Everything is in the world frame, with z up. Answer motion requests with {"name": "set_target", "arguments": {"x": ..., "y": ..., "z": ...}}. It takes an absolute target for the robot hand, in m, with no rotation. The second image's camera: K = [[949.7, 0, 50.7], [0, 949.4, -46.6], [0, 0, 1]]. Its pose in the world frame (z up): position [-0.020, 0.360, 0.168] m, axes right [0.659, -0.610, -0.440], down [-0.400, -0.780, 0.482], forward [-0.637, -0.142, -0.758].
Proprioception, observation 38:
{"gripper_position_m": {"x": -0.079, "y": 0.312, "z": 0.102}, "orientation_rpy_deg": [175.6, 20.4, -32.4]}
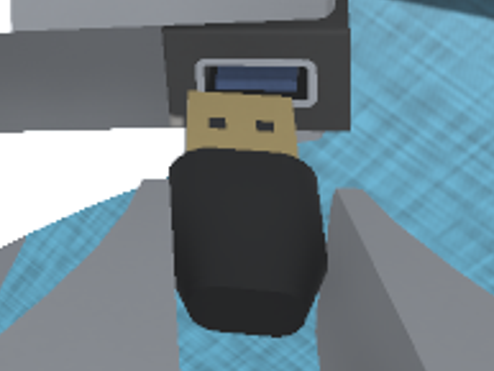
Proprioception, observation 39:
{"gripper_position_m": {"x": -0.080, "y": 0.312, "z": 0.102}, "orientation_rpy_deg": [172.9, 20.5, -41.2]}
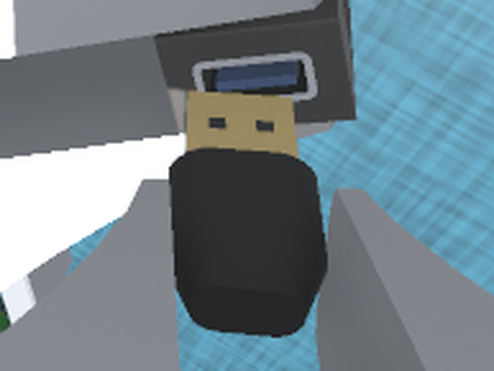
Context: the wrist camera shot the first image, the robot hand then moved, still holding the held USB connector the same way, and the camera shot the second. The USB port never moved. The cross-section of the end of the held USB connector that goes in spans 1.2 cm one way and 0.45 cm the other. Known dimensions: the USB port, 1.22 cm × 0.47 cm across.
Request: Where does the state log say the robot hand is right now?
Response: {"x": -0.080, "y": 0.312, "z": 0.102}
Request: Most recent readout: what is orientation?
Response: [172.9, 20.5, -41.2]
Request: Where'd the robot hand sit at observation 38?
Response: {"x": -0.079, "y": 0.312, "z": 0.102}
